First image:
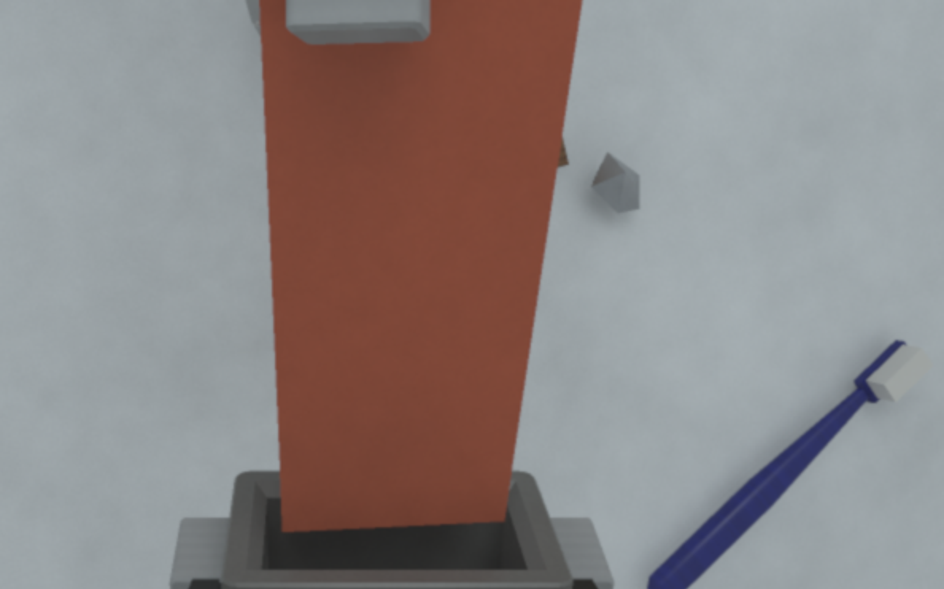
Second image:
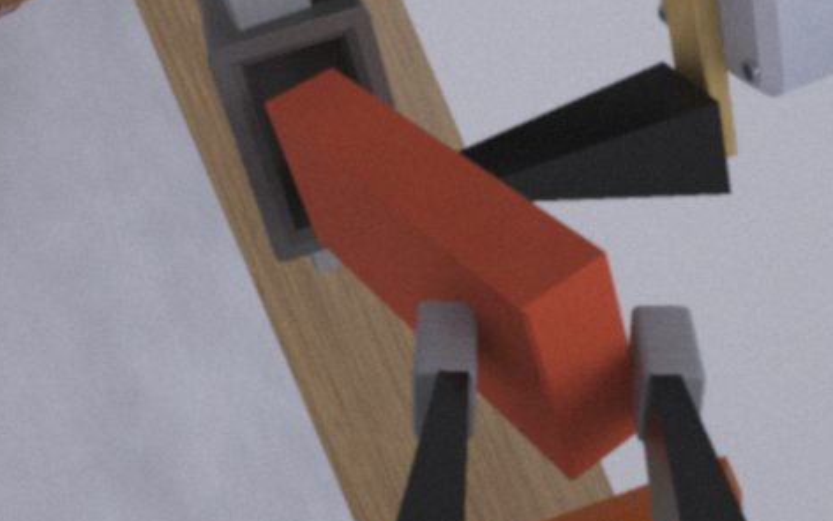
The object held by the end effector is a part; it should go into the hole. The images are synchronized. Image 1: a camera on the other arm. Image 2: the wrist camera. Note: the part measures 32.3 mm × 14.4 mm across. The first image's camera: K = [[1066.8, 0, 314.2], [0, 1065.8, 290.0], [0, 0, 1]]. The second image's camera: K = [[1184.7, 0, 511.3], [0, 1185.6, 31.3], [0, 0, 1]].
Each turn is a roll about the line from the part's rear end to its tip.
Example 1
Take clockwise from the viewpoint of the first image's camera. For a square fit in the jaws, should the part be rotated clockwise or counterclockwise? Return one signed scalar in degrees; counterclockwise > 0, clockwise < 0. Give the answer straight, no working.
-18
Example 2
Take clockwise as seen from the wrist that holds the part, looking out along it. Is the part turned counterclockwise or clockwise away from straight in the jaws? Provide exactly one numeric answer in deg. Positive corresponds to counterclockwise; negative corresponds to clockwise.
18
